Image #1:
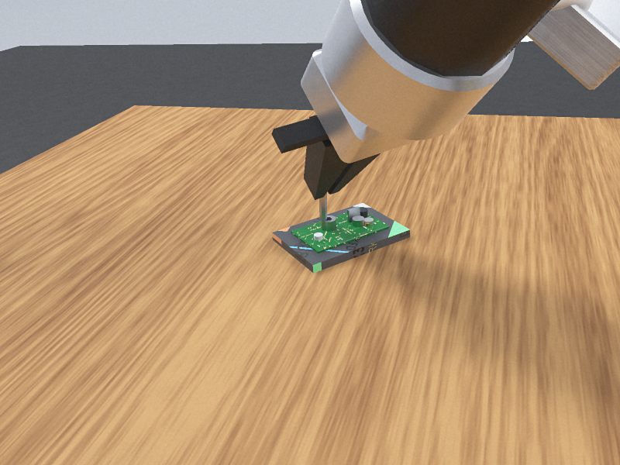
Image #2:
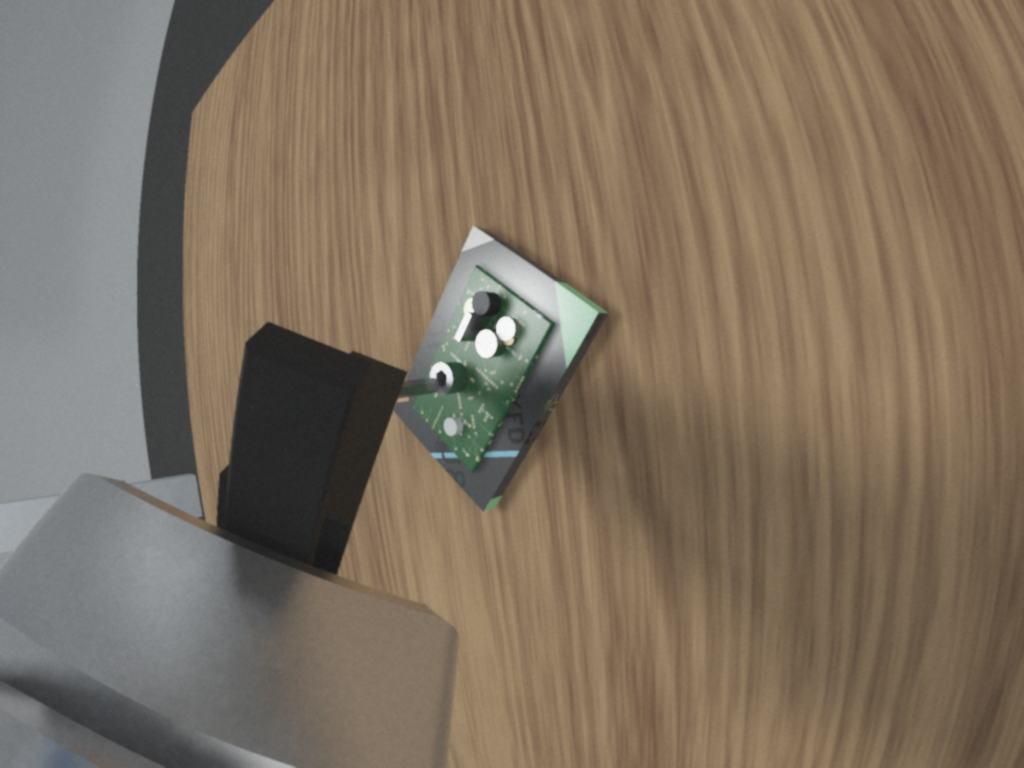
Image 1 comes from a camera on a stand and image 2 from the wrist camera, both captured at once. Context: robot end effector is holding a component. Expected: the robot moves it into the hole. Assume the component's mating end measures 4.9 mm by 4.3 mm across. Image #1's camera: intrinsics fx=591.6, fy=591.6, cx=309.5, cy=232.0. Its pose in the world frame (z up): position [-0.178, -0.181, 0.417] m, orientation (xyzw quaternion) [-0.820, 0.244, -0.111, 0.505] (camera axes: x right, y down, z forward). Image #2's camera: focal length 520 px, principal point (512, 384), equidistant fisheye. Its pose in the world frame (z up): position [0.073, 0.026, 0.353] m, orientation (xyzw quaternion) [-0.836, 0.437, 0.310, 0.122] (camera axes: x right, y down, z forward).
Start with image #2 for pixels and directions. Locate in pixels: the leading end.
(434, 385)
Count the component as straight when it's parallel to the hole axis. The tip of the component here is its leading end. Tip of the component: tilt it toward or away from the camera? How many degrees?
Toward, 3°
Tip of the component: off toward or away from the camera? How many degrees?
Away, 3°
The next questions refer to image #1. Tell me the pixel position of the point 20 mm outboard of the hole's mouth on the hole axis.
(326, 190)
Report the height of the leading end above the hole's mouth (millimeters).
0.3
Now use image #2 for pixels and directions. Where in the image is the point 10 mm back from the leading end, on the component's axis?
(411, 388)
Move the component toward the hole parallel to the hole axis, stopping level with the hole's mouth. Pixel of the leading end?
(435, 384)
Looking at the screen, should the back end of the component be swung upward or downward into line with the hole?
upward
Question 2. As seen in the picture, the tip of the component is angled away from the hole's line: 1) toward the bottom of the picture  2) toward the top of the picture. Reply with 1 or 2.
2
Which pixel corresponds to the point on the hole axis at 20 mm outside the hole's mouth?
(389, 383)
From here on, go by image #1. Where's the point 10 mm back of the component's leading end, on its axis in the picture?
(323, 205)
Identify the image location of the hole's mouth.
(328, 218)
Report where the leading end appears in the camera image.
(323, 219)
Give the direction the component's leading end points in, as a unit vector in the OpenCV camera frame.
[0.02, 0.86, 0.51]
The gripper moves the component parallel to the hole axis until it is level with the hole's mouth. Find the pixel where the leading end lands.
(323, 219)
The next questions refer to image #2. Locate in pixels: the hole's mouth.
(441, 378)
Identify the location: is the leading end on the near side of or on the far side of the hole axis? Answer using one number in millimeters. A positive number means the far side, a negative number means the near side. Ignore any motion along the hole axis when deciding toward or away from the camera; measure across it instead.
3.0
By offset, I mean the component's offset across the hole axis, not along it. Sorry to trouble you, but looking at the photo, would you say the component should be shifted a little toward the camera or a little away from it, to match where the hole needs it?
toward
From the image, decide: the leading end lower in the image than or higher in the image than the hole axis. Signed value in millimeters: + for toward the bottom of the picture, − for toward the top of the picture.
1.7
